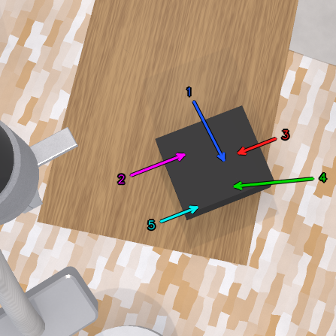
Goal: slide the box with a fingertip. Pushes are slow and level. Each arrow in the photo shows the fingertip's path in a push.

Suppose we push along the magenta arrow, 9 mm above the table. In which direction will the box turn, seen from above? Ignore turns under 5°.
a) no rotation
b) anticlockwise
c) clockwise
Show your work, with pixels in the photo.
The push goes from (131, 175) to (183, 154).
In the photo, it goes mostly right.
The center of mass is at (214, 163).
The push's line passes above the center of mass.
Pushing right, above the center of mass, turns it clockwise.
Answer: c
